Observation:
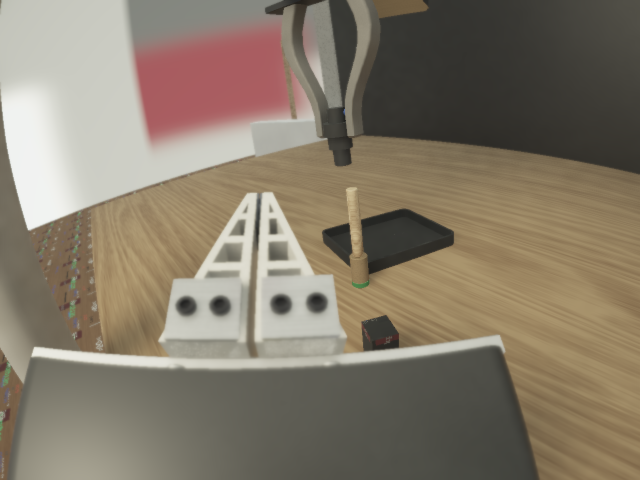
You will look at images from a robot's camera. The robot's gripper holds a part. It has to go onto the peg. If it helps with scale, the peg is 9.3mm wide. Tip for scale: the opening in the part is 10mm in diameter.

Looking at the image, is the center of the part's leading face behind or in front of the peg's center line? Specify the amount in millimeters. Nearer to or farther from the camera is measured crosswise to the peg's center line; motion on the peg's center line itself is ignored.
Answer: Unclear from this view: somewhere between 0.0 mm and 12.0 mm behind. A closer look or another angle would help.

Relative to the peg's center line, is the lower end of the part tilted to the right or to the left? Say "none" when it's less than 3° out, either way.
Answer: none

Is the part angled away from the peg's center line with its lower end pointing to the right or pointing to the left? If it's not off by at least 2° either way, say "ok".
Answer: ok

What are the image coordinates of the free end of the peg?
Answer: [351, 188]

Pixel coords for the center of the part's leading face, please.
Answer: [343, 164]

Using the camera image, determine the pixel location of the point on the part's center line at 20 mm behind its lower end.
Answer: [339, 139]

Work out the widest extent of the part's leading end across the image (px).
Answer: 17 px

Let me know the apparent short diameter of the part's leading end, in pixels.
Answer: 4 px

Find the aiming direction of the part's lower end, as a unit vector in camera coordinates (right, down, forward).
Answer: [0.15, 0.89, 0.43]

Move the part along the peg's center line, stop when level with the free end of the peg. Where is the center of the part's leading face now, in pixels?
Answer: [345, 187]
